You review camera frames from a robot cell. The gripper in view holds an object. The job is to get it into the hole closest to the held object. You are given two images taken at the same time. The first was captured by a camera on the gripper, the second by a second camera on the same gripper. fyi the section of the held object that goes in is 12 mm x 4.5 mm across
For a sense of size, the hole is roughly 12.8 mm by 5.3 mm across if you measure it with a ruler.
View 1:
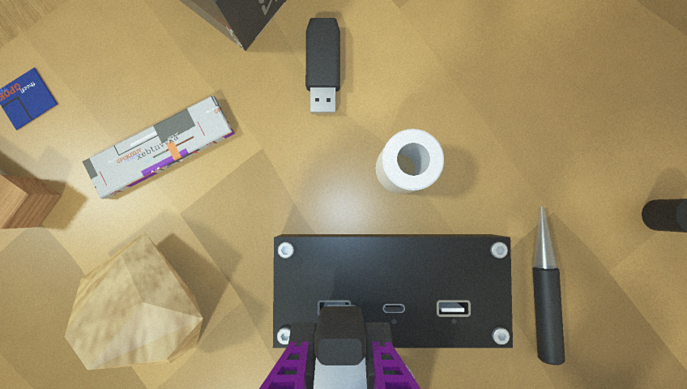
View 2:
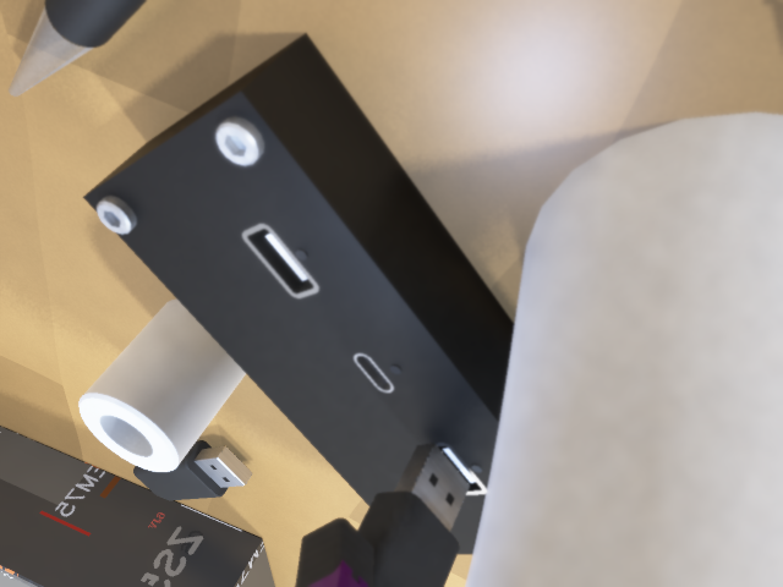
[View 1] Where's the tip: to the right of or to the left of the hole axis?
right
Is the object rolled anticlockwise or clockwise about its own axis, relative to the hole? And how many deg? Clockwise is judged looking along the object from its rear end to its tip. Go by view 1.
0 degrees
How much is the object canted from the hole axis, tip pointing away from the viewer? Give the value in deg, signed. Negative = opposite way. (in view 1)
0
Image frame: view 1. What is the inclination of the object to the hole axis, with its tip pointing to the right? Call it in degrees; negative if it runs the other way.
0
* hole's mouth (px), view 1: (334, 308)
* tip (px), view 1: (341, 309)
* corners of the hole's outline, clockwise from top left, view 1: (319, 302), (349, 302), (349, 314), (319, 314)
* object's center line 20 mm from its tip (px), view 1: (340, 325)
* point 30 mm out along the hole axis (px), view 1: (332, 332)
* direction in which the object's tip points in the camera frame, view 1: [0.00, 0.05, 1.00]
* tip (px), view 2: (443, 464)
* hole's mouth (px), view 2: (454, 469)
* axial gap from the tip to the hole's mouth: 1.4 mm
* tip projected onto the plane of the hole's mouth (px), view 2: (446, 458)
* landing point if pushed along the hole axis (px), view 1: (341, 309)
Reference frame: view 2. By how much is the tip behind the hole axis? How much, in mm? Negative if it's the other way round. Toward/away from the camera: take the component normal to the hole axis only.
-2.2
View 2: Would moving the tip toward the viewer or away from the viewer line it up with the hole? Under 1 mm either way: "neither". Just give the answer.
away
